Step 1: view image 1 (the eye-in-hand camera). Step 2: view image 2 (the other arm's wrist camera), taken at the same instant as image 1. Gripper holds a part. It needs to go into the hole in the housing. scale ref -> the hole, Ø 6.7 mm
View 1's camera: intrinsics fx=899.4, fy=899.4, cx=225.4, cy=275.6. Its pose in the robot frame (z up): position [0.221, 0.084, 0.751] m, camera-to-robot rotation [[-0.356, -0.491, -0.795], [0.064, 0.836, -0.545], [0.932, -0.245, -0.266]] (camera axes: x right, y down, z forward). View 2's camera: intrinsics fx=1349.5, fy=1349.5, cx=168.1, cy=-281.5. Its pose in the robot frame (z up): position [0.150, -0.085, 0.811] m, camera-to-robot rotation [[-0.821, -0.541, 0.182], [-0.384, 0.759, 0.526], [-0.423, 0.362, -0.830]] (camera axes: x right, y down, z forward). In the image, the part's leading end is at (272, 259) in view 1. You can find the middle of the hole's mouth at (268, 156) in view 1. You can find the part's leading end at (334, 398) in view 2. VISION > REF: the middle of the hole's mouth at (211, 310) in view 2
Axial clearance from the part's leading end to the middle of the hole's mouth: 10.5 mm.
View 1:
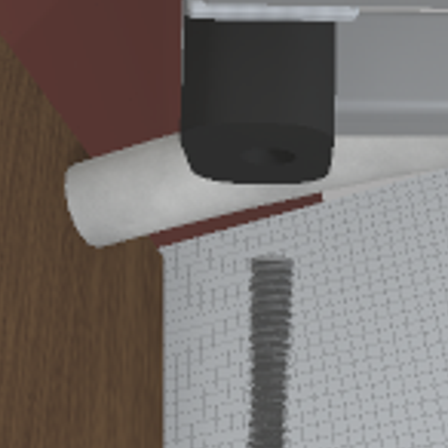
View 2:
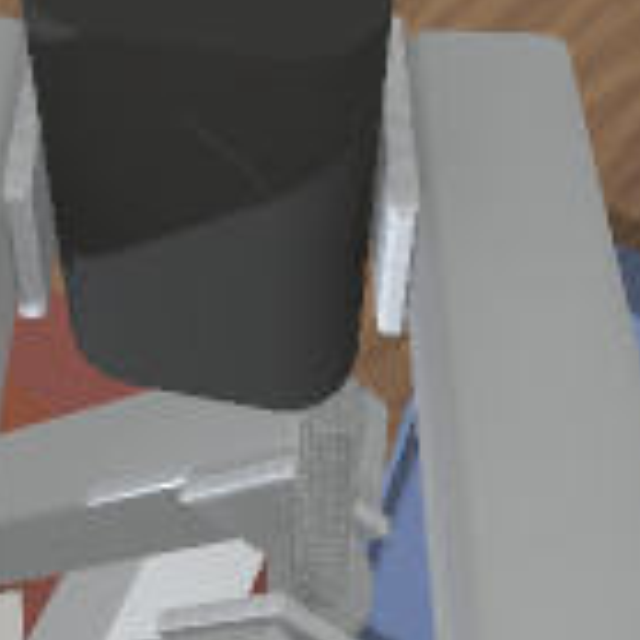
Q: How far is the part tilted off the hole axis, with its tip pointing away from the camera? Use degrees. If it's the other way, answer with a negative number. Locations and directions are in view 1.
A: 0
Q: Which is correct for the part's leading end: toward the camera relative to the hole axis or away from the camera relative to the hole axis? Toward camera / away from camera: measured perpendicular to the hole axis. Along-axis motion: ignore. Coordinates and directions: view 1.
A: away
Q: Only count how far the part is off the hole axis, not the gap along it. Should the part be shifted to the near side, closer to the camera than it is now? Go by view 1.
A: Yes
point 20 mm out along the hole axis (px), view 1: (263, 323)
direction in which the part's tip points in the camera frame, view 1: [0.03, -0.99, 0.16]
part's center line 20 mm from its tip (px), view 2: (326, 497)
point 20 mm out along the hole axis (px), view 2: (214, 420)
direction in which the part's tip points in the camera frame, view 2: [-0.04, -0.79, -0.61]
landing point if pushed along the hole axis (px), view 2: (339, 338)
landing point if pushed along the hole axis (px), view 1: (274, 181)
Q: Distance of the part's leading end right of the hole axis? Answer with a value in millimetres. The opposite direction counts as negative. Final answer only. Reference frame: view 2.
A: 10.9
